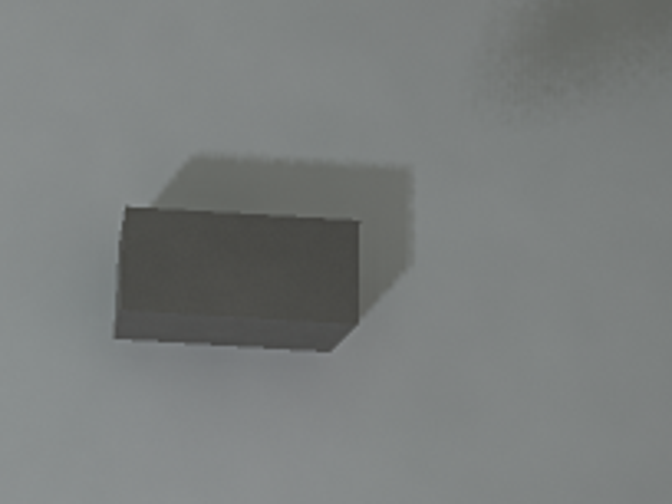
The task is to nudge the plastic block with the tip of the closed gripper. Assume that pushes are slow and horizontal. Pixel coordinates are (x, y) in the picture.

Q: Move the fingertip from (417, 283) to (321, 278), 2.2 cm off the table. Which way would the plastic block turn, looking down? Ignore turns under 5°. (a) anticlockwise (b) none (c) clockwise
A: b

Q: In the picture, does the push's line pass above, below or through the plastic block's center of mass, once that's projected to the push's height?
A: Through it

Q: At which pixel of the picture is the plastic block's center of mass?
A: (231, 282)

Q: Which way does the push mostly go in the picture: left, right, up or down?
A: left
